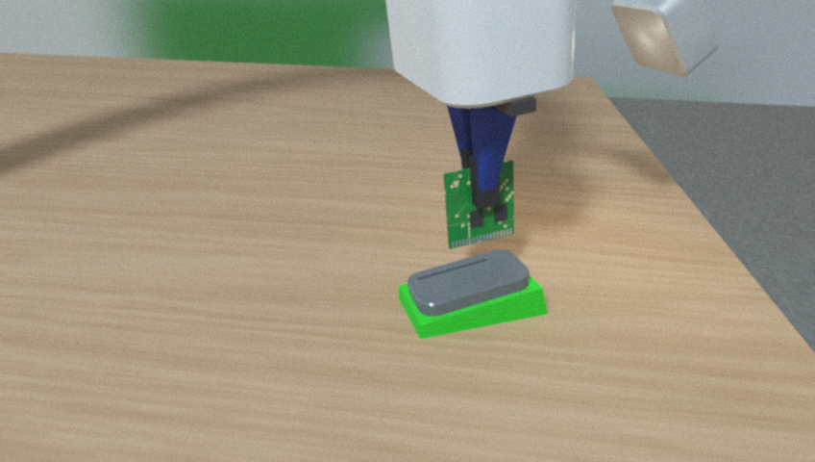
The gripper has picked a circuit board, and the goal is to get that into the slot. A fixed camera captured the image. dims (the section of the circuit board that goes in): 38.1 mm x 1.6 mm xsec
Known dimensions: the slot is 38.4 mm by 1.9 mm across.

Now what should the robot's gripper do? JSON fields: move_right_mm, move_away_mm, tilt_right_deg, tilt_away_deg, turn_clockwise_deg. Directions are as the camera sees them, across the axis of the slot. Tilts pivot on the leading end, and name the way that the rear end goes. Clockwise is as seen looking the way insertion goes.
{"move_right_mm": -16.3, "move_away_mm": -19.6, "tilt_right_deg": -1, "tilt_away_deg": -5, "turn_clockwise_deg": 0}
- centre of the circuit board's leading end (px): (481, 241)
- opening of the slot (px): (452, 269)
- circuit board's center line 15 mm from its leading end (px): (480, 215)
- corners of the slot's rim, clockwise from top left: (417, 278), (485, 258), (487, 260), (418, 280)
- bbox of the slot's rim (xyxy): [417, 258, 487, 280]
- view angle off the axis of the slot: 56°
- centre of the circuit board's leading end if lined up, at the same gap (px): (452, 263)
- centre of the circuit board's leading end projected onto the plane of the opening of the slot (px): (482, 246)
